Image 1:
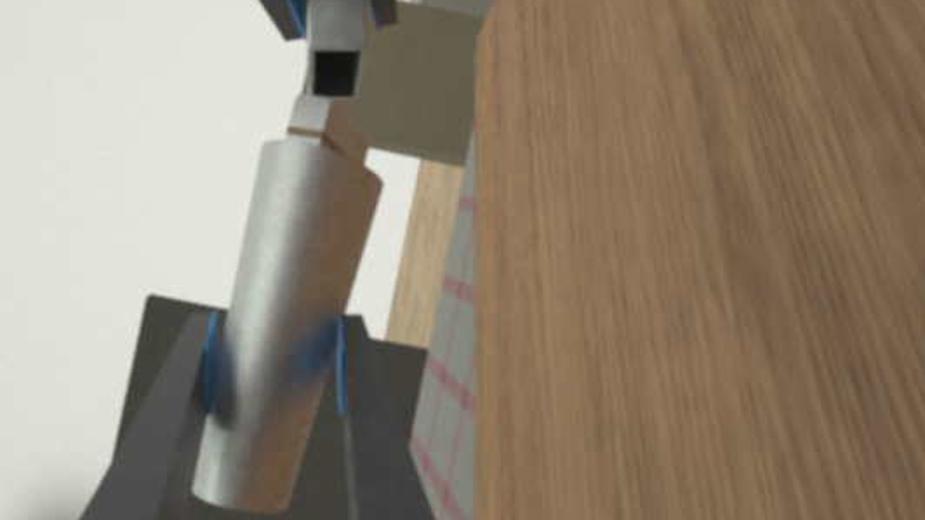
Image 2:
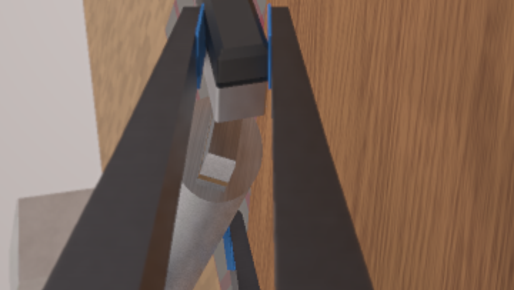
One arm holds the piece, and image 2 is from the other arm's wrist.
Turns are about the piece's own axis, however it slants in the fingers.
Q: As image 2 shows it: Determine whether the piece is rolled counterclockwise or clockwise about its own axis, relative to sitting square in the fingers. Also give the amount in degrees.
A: 20° clockwise
